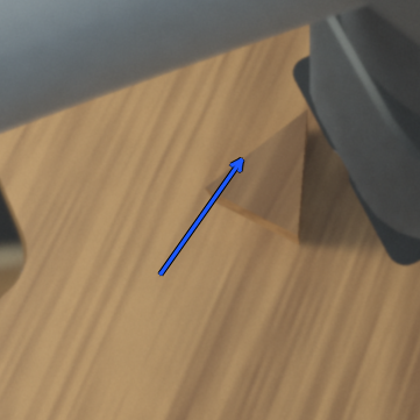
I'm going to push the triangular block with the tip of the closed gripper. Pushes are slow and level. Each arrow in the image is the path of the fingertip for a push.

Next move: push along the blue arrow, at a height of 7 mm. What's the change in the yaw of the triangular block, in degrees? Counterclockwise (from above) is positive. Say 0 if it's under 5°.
-56
